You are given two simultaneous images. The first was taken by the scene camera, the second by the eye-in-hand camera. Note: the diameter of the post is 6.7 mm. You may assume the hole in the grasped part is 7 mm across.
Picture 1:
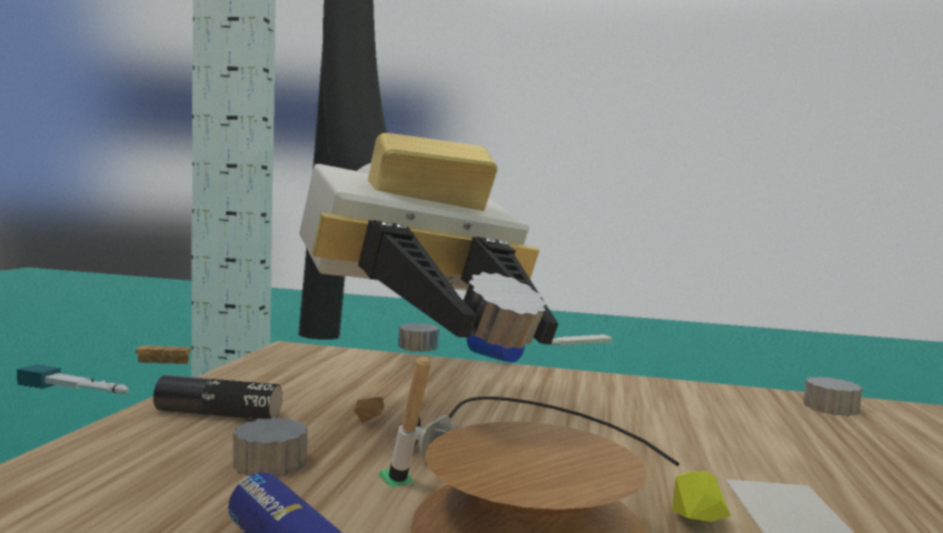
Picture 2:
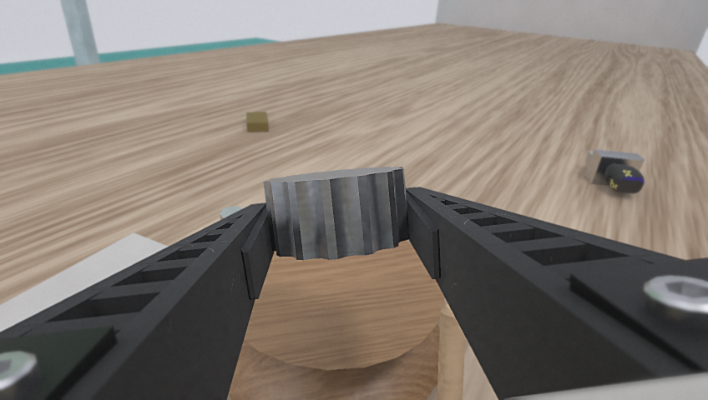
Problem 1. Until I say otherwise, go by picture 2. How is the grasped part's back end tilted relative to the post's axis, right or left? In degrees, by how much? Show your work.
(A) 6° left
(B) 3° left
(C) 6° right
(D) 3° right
Leading end at (341, 240)
10 mm back along its center line: (337, 202)
If it were straight, that would be at (340, 202)
The difference has a component of 3.8 px left
At about 3.91 px/mm, that's 3.8 / 3.91 = 1.0 mm
Its back end leans asin(1.0 / 10) = 6° that way, so its leading end points right
Final answer: A
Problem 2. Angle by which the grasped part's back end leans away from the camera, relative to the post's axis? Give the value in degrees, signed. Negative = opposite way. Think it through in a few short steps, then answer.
Leading end at (341, 240)
10 mm back along its center line: (337, 202)
If it were straight, that would be at (340, 202)
The difference has a component of 0.2 px farther from the camera
At about 0.87 px/mm, that's 0.2 / 0.87 = 0.2 mm
Its back end leans asin(0.2 / 10) = 1° that way, so its leading end points closer to the camera
Final answer: 1
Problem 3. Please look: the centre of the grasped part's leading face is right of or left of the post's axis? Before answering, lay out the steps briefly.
Leading end at (341, 240), post at (453, 306)
Gap along the axis ≈ 17.9 mm
Pushed straight on, it lands at (341, 306)
Its miss has a component of 111.9 px left
Scale that way ≈ 3.81 px/mm
Offset = 111.9 / 3.81 = 29.4 mm
Final answer: Left
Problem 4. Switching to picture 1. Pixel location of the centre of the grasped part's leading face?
(495, 325)
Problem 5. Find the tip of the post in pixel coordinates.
(424, 359)
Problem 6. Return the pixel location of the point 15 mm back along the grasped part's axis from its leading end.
(506, 297)
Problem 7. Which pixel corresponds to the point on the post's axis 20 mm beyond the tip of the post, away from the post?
(433, 319)
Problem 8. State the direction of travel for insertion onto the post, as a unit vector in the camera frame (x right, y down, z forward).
[-0.22, 0.90, 0.39]
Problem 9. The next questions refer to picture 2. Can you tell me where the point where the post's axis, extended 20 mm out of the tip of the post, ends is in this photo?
(456, 232)
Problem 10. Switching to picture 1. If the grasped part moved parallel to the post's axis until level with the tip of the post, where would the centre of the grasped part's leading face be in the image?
(486, 359)
